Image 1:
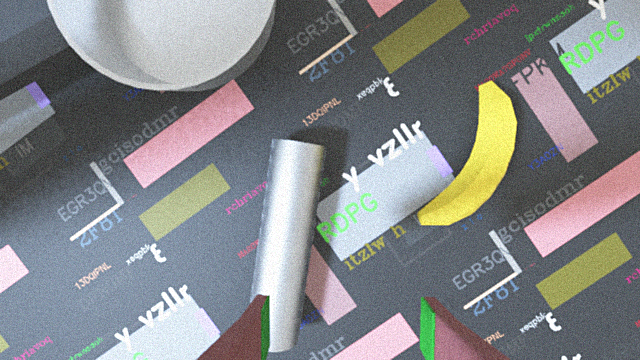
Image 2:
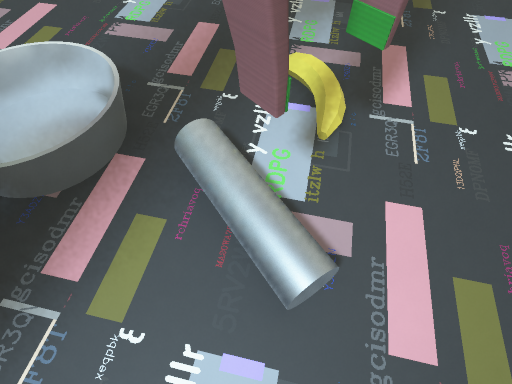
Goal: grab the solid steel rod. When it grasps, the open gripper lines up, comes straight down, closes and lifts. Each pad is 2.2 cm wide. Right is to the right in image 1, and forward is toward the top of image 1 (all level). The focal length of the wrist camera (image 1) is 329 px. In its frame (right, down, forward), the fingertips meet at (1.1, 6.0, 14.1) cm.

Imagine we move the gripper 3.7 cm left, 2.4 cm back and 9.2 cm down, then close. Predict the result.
It swings in the fingers, since they grip too far from its center of mass.

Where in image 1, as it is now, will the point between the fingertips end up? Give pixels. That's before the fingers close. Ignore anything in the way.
(284, 291)

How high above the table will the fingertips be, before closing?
1.7 cm

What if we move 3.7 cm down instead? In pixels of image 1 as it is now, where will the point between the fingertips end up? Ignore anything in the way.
(341, 287)

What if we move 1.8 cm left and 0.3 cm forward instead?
(302, 314)

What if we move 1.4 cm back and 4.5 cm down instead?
(340, 306)

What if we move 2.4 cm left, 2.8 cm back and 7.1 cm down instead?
(301, 309)
